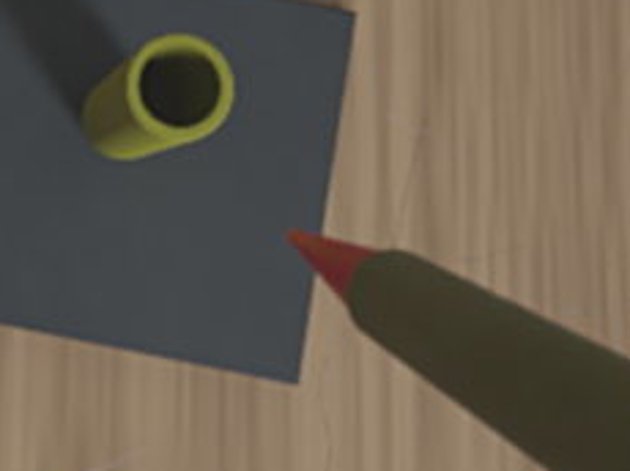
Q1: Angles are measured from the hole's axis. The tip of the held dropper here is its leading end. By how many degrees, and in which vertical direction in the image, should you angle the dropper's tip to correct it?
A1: 9° down

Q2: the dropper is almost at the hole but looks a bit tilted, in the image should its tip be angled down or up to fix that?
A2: its tip should be angled down.

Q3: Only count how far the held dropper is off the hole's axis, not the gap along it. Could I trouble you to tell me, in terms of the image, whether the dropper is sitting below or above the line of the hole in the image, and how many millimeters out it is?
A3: Below, 22.7 mm

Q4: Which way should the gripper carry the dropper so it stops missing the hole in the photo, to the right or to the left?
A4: It should carry it to the left.

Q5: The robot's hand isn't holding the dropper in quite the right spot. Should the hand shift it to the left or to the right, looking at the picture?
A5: It should shift it to the left.
